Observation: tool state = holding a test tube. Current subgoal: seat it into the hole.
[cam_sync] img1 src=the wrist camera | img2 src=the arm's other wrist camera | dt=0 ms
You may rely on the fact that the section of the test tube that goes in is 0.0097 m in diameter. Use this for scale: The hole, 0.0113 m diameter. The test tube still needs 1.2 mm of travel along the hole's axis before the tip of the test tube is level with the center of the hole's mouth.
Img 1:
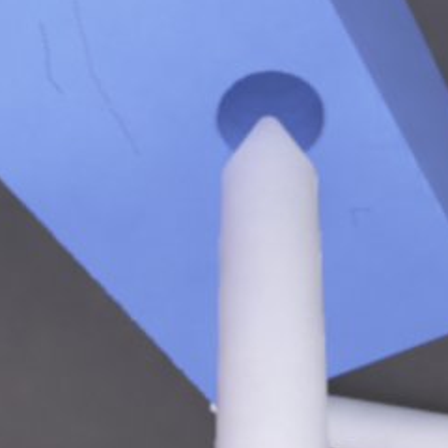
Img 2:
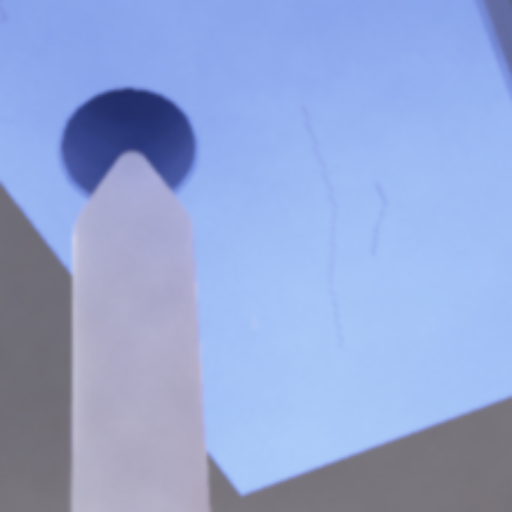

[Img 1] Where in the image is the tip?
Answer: (268, 126)
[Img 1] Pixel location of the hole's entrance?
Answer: (270, 121)
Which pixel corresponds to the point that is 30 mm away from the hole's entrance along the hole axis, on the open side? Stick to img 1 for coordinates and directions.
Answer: (275, 336)
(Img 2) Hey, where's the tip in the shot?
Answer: (131, 164)
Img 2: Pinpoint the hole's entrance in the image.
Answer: (128, 151)
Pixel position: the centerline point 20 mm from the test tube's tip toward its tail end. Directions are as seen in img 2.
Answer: (136, 337)
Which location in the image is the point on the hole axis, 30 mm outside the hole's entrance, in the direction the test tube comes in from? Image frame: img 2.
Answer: (133, 421)
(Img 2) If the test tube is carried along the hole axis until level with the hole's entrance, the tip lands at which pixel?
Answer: (131, 154)
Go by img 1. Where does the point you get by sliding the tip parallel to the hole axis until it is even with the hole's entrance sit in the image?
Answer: (268, 118)
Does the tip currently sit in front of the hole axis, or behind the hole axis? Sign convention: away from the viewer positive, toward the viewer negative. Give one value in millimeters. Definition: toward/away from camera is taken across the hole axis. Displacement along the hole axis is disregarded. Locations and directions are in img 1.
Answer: 0
